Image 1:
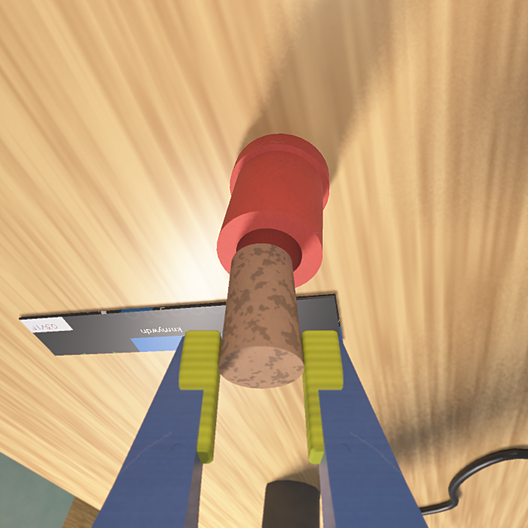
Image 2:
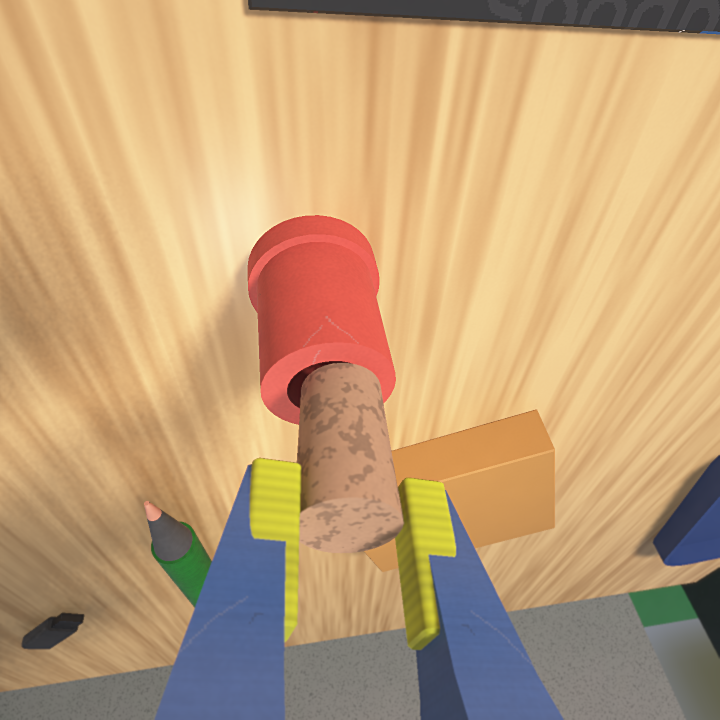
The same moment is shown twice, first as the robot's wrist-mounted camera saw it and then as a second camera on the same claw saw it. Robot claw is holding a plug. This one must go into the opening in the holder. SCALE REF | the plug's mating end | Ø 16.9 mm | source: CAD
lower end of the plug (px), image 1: (261, 265)
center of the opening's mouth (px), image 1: (268, 254)
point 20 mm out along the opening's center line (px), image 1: (259, 313)
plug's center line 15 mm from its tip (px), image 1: (261, 312)
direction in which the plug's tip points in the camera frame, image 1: [0.00, -0.73, 0.69]
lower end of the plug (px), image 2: (341, 391)
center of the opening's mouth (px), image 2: (329, 388)
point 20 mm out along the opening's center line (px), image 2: (341, 475)
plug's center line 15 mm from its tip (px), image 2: (344, 452)
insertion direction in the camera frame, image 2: [-0.15, -0.75, 0.64]
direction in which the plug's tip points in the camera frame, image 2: [-0.06, -0.70, 0.72]
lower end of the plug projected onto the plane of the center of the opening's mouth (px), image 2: (339, 383)
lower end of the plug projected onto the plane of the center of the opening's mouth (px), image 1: (262, 260)
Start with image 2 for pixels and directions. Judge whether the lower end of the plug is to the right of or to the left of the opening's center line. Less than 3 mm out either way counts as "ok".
ok
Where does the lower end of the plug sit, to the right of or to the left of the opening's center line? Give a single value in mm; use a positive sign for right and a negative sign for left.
2.3
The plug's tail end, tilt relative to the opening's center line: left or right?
left
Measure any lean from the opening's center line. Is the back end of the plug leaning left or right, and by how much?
Left, 5°
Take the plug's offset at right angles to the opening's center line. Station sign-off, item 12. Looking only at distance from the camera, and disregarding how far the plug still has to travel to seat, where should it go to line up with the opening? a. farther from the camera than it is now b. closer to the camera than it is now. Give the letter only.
a
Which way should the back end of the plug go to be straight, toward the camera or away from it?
Away from the camera, by 6°.
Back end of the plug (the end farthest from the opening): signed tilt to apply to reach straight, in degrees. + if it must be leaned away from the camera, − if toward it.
6°
